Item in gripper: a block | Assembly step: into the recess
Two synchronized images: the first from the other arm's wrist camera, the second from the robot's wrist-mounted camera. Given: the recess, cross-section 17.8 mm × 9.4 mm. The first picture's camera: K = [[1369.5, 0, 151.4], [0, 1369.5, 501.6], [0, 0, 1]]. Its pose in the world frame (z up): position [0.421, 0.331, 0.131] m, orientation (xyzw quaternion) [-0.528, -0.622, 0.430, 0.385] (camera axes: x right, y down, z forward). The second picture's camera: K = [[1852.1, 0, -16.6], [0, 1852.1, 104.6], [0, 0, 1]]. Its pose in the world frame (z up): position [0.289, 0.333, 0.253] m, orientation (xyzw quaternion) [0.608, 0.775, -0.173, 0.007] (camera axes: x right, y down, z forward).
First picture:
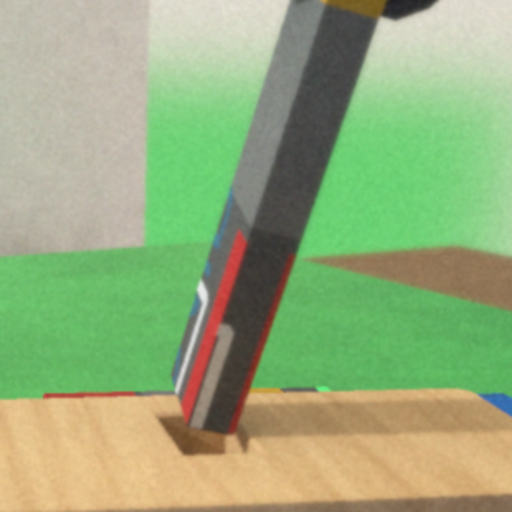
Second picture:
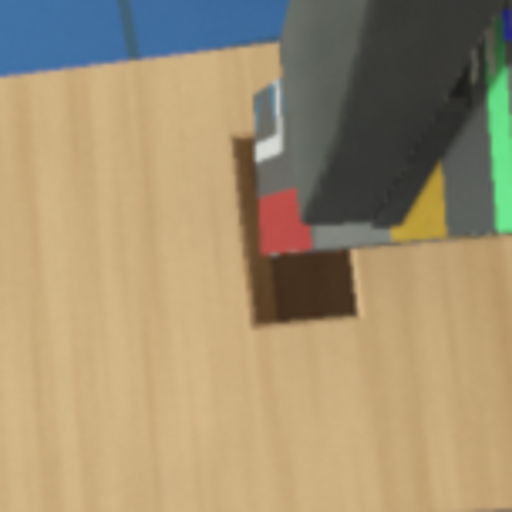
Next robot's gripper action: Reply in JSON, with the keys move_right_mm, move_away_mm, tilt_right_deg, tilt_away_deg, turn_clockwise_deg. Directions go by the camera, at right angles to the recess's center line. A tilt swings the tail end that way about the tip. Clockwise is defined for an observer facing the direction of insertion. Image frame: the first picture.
{"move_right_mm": 1.0, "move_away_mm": -4.3, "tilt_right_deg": -15, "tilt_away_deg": 8, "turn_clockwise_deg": -2}
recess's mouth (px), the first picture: (207, 432)
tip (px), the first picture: (200, 407)
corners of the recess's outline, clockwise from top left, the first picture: (156, 413), (227, 411), (262, 452), (185, 454)
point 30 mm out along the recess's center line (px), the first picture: (217, 186)
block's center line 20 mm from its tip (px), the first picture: (248, 261)
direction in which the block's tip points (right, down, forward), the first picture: [-0.28, 0.85, 0.45]
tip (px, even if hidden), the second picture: (289, 173)
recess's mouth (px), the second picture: (296, 224)
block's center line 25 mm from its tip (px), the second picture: (347, 154)
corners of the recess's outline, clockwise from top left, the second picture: (235, 137), (336, 125), (358, 315), (254, 325)
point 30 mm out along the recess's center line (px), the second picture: (271, 147)
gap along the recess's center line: 2.0 mm
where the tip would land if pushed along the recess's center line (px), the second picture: (291, 177)
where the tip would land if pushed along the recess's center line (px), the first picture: (199, 422)
